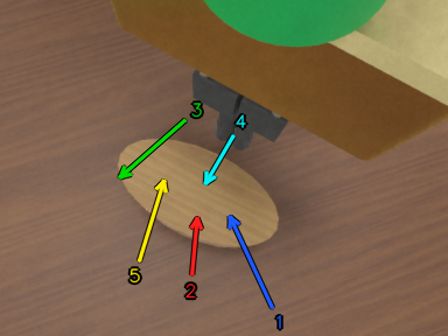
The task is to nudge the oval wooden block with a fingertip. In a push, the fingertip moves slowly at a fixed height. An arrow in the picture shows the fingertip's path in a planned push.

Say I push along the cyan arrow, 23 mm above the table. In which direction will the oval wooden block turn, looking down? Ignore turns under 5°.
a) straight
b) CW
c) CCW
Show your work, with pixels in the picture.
The push goes from [233, 136] to [205, 182].
In the picture, it goes mostly down.
The center of mass is at [197, 196].
The push's line passes through the center of mass.
Pushing down, through the center of mass, slides it with almost no turn.
Answer: a
